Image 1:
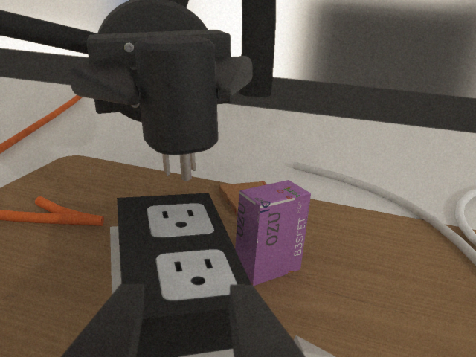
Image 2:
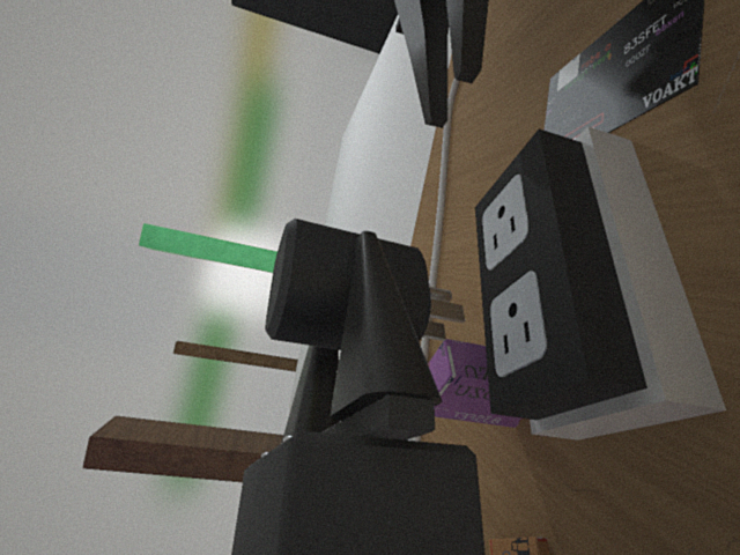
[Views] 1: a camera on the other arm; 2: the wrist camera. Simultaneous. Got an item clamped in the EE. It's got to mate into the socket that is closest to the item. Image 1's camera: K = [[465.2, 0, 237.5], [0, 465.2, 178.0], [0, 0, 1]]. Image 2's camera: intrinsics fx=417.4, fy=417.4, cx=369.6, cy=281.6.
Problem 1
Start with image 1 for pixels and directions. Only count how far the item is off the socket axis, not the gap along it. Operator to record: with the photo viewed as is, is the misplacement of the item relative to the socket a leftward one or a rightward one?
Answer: Rightward
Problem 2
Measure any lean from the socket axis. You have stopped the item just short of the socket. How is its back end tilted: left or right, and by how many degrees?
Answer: Left, 4.6°
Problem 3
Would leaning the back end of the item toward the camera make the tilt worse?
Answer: No
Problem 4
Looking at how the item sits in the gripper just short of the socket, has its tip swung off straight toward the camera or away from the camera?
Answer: Its tip has swung 1.6° toward the camera.
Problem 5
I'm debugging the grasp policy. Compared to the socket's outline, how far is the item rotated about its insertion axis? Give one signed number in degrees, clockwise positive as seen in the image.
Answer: -8.0°
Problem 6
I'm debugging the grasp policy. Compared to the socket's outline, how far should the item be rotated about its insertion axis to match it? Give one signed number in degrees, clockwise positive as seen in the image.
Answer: 8.0°
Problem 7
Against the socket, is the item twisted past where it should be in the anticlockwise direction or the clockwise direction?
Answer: anticlockwise
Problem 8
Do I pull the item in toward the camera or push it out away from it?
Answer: Push it out away from the camera, 1.0 mm.
